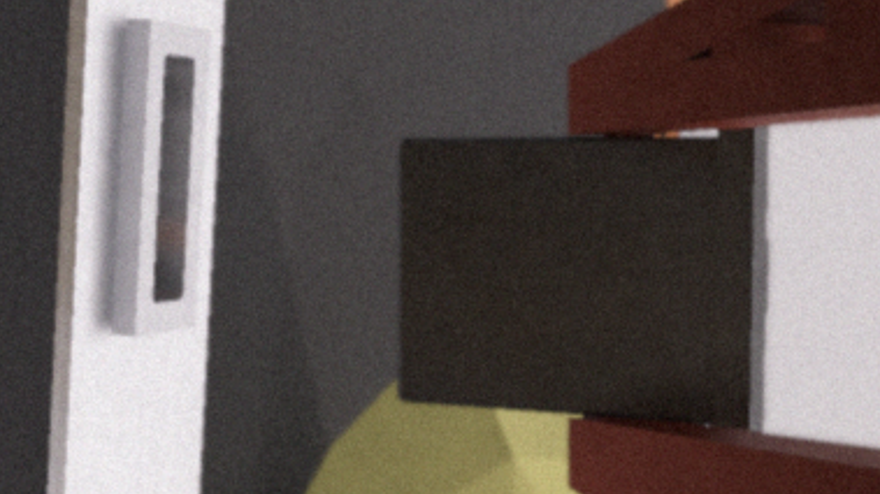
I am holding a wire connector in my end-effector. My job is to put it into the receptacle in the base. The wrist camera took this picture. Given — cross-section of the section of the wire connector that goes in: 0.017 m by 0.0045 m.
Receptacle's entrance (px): (174, 179)
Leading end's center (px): (408, 268)
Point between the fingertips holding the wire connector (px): (598, 276)
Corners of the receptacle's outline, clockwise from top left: (164, 52), (195, 57), (183, 300), (151, 304)
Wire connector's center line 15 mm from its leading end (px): (646, 276)
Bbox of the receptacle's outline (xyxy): [151, 52, 195, 304]
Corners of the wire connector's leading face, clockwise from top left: (397, 138), (421, 138), (419, 394), (395, 402)
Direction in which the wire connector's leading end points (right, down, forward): [-0.86, -0.02, 0.52]
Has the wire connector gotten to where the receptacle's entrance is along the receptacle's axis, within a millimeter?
No
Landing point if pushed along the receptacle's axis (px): (170, 249)
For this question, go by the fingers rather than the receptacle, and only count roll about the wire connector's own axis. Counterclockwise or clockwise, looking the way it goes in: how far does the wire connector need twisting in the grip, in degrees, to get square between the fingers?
clockwise, 3 degrees
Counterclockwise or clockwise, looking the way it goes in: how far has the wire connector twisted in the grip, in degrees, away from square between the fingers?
counterclockwise, 3 degrees
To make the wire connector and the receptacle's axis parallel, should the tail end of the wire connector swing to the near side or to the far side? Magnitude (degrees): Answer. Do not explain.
0°
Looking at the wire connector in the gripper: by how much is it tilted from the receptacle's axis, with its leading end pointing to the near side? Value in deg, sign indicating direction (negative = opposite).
0
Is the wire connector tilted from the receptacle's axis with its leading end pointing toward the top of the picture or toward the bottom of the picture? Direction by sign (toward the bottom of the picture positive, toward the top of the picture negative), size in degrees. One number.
3
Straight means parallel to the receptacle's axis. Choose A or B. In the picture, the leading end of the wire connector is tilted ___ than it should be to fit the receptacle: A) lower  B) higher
A
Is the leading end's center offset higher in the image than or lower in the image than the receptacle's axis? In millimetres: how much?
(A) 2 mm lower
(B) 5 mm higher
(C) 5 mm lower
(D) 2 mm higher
C
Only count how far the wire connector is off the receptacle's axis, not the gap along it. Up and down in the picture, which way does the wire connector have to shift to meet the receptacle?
Up
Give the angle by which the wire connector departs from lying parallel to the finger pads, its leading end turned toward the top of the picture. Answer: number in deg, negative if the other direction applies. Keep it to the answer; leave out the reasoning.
1
